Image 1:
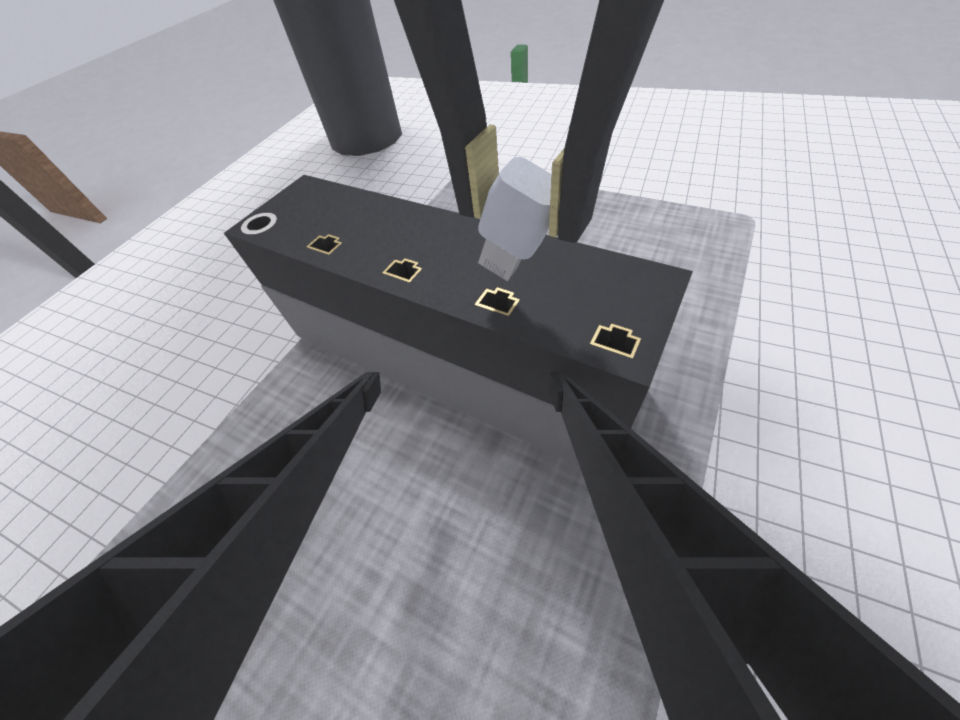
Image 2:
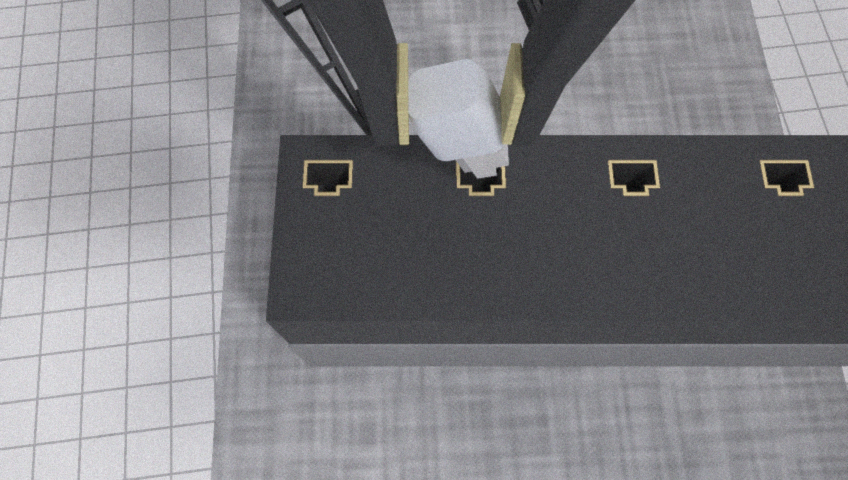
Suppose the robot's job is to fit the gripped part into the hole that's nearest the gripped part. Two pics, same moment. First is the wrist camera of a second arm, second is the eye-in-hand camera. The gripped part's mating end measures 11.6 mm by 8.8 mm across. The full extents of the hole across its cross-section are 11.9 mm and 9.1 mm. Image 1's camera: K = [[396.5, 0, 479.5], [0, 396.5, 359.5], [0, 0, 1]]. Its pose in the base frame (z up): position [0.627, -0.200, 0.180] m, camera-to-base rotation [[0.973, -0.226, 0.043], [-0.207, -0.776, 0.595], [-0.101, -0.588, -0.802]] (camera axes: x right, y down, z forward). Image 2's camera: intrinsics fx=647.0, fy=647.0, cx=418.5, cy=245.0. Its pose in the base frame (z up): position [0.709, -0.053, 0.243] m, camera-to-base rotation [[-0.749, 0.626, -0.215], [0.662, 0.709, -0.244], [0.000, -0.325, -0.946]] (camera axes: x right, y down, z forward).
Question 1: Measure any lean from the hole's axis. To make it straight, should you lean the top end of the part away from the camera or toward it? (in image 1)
away
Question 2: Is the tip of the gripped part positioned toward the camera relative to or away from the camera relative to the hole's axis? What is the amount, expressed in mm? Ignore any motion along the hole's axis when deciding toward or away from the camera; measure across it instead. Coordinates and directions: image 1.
away, 2 mm
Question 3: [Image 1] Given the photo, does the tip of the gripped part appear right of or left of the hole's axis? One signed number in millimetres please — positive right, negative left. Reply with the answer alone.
1
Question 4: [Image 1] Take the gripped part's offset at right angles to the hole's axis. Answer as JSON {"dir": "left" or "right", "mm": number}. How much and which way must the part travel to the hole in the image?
{"dir": "left", "mm": 1}
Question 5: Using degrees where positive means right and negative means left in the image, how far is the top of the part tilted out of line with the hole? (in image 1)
18°
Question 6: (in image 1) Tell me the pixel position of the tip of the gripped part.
x=497, y=266
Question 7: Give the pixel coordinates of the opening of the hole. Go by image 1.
x=497, y=302
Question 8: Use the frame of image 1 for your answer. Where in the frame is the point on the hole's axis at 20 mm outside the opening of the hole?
x=493, y=257
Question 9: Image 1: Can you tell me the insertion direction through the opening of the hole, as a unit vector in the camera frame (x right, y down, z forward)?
[0.10, 0.59, 0.80]
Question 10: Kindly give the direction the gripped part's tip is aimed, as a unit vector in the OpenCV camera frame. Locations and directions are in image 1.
[-0.22, 0.43, 0.88]
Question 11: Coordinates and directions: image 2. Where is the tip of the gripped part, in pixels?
x=486, y=157
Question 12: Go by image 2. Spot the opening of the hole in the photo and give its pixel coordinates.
x=480, y=174
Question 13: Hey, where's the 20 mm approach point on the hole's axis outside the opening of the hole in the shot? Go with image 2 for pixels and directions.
x=488, y=140
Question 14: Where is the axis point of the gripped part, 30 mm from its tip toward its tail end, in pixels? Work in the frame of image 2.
x=449, y=100
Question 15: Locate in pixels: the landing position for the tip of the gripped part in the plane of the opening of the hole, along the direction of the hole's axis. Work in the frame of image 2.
x=481, y=181
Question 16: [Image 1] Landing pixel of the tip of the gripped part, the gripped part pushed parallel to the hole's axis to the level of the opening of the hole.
x=500, y=297
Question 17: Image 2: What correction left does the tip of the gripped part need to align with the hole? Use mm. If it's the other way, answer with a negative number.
1
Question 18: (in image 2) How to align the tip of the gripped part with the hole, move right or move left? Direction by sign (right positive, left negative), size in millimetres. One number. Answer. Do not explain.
-1
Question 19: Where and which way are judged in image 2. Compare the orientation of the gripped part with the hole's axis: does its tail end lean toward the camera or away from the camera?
toward
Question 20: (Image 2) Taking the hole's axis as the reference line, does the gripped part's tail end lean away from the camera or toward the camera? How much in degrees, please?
toward, 5°
